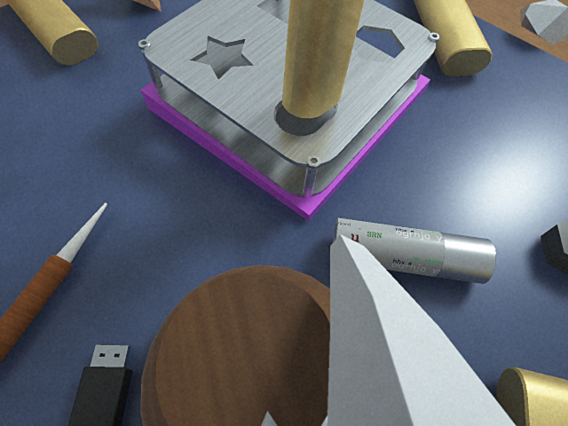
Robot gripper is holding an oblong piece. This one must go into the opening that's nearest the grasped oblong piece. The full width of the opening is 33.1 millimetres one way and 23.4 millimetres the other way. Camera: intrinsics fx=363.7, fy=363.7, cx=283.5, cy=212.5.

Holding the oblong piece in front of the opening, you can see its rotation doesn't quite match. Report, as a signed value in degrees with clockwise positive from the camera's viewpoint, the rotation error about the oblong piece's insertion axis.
+4 degrees
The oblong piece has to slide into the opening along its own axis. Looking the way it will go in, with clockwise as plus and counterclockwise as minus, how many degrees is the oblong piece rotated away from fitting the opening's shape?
+4°
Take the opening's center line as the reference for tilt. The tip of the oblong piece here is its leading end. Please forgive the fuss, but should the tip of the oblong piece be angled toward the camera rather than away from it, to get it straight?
No
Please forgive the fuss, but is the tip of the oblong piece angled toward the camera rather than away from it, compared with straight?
Yes
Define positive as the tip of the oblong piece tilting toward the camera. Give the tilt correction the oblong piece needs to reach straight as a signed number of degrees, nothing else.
-7
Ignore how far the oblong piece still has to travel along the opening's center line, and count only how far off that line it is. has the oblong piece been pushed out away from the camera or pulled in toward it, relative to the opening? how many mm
pushed out away from the camera, 1.1 mm
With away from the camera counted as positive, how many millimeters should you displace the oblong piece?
-1.1 mm
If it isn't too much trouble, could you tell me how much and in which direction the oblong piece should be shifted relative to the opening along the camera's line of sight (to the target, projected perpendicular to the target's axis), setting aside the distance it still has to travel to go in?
1.1 mm toward the camera
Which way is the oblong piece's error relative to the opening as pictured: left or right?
Right
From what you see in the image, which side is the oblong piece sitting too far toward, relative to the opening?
The right
